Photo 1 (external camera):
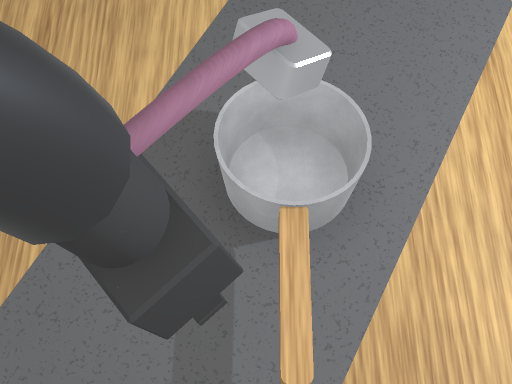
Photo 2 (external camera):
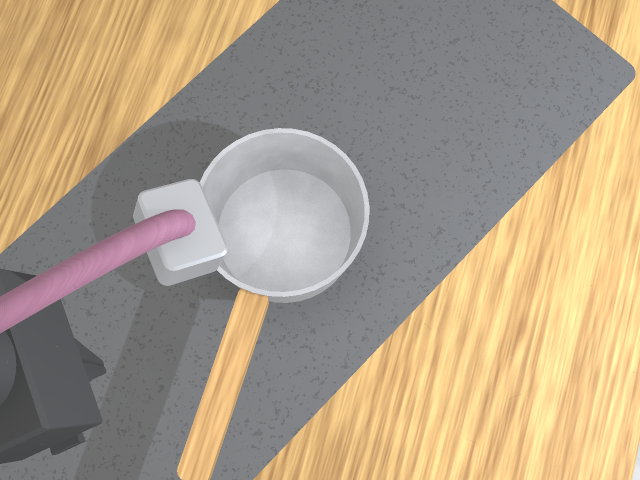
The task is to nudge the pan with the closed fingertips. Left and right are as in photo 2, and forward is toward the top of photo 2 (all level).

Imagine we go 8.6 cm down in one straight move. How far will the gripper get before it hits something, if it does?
All the way
